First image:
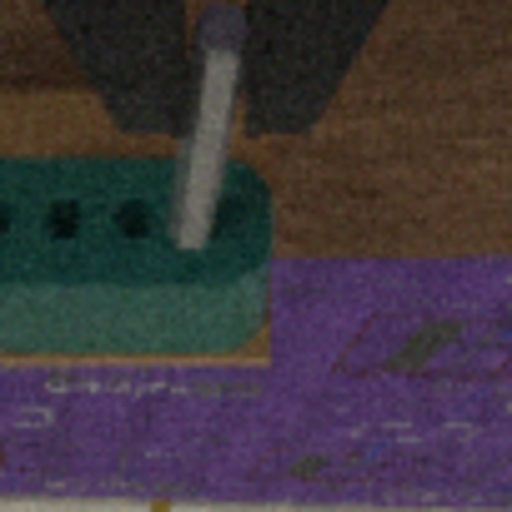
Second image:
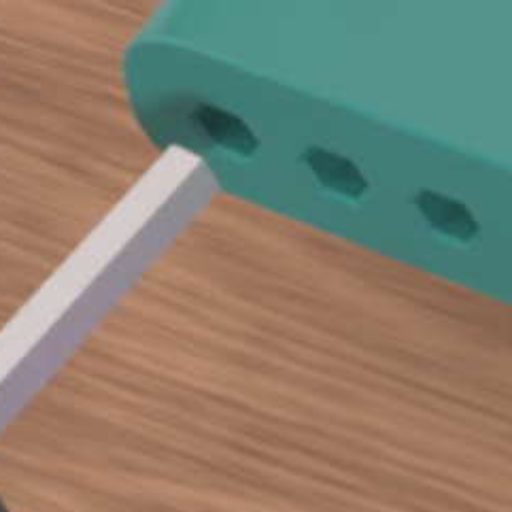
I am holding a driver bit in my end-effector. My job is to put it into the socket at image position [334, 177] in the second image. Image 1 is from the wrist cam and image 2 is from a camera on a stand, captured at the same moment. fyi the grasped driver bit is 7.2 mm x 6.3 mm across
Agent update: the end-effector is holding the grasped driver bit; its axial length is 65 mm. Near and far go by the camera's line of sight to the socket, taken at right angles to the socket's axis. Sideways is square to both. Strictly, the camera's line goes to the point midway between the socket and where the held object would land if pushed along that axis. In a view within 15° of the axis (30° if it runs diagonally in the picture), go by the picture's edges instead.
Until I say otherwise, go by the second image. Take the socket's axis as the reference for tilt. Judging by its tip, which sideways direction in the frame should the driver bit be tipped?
Left
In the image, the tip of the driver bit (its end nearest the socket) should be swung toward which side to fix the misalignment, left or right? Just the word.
left
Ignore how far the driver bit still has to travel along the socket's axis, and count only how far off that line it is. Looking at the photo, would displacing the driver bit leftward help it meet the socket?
No
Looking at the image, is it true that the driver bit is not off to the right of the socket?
Yes
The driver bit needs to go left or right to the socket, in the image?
Right
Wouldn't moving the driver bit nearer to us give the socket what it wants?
No
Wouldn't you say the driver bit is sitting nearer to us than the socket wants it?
Yes
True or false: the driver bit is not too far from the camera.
True
